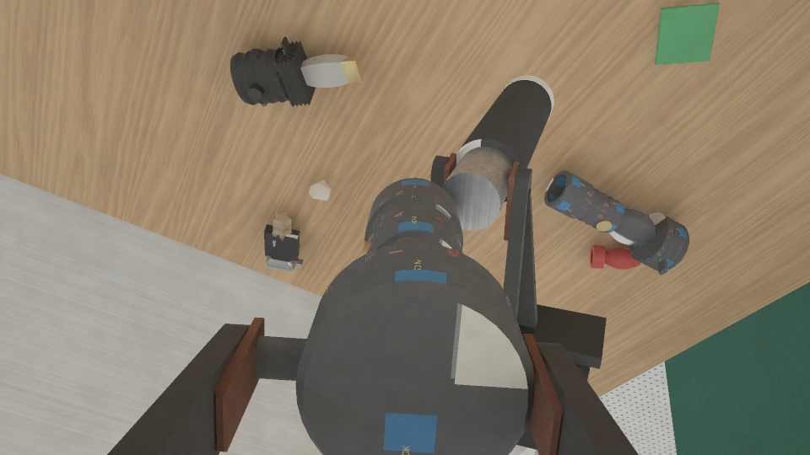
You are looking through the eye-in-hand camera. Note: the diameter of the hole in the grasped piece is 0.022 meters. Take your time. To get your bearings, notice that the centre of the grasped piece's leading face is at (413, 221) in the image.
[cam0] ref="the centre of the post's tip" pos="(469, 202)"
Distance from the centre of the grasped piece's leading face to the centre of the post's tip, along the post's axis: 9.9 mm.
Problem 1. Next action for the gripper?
Tilt the grasped piece's rear end 17° left and 10° down in the image, pivoting on its leading end. Move the grasped piece 15.8 mm right and 4.6 mm up in the image. Then push it straight on.
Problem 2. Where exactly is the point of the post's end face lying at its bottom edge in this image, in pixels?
(467, 230)
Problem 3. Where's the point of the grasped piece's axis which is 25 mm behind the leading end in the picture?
(413, 244)
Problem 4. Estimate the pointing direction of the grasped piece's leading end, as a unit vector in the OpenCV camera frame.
[0.01, -0.28, 0.96]
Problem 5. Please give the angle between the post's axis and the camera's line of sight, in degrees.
26
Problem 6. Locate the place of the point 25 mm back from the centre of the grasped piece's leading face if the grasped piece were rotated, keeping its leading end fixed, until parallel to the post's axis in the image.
(388, 256)
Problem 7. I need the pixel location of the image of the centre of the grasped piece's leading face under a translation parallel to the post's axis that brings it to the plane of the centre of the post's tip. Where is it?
(422, 209)
